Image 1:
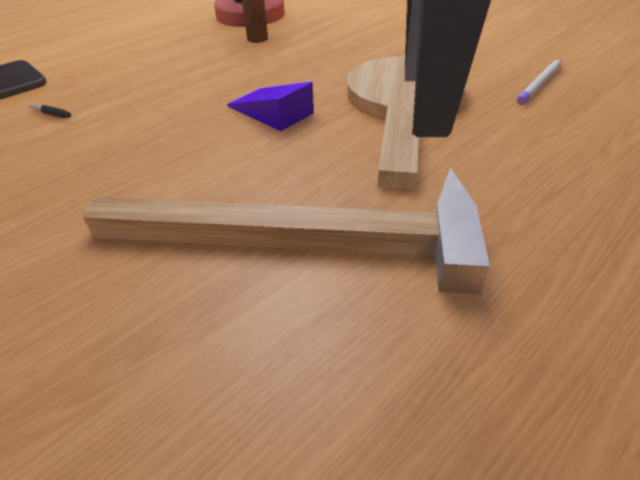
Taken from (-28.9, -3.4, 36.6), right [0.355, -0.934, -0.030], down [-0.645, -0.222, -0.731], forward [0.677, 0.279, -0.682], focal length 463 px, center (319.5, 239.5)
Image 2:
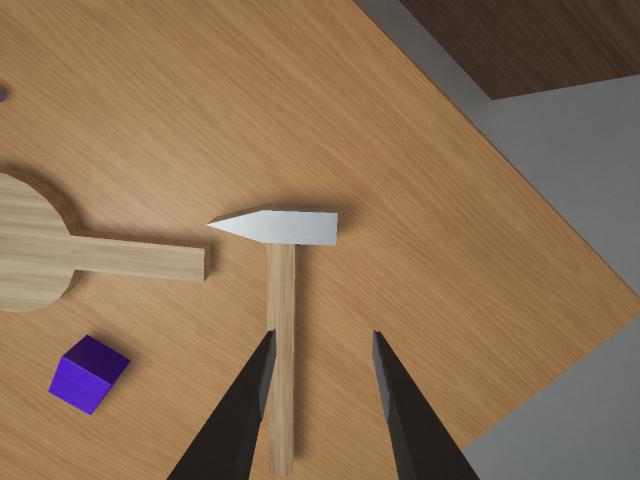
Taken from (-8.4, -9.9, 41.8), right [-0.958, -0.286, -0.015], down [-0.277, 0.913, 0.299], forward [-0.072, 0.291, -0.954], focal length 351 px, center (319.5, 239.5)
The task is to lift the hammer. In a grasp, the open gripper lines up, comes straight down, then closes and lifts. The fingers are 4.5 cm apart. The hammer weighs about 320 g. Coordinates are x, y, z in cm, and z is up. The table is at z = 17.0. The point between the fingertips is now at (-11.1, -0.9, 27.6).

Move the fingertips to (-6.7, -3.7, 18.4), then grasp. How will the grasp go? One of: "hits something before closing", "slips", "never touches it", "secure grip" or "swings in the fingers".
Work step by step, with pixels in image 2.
Open fingertips: (242, 214) and (308, 214)
Their height above the table: 1.4 cm
Way in: a finger hits the hammer at (308, 211).
Answer: hits something before closing

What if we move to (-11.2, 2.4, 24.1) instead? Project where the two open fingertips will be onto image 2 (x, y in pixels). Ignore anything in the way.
(273, 353) and (349, 354)

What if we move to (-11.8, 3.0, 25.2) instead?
(276, 377) and (355, 377)
